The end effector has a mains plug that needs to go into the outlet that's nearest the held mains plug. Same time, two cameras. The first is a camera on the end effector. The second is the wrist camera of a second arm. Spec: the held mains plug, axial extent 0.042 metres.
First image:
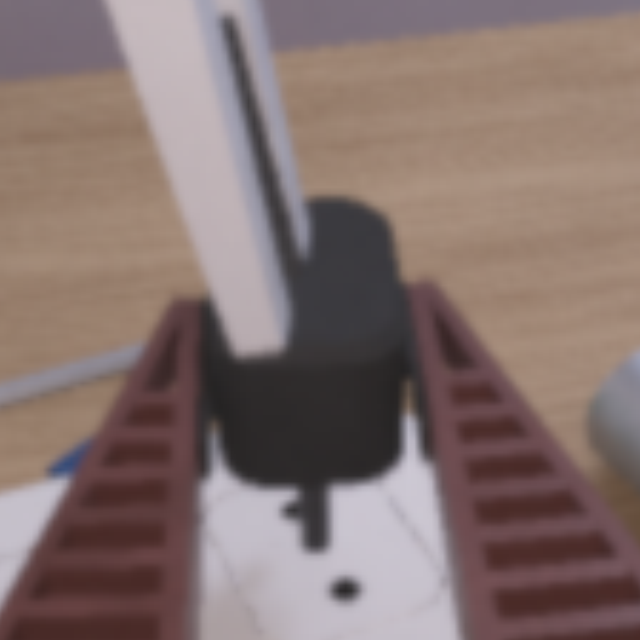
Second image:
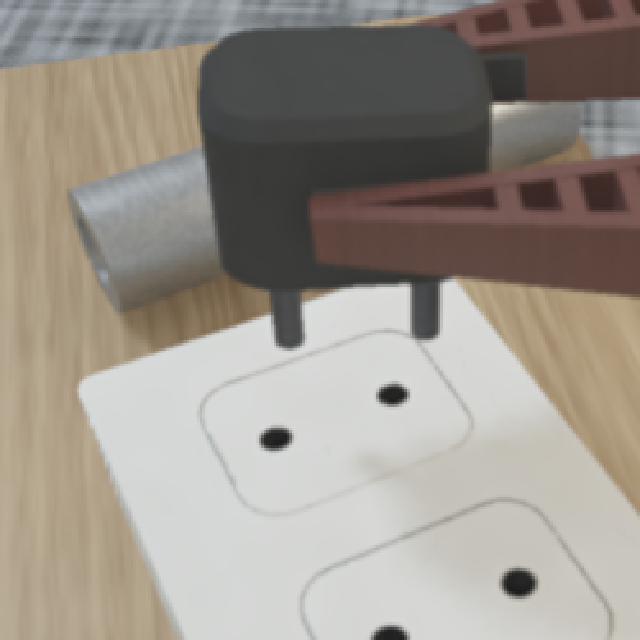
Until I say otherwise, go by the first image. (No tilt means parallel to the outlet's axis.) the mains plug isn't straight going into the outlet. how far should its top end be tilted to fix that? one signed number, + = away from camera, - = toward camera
+3°
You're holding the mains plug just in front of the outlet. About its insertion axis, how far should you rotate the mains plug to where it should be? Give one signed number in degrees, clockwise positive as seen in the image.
-20°
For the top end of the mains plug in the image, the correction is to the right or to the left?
left
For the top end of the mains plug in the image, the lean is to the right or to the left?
right
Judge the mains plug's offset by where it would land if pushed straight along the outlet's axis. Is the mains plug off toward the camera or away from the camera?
toward the camera
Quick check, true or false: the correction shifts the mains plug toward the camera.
False
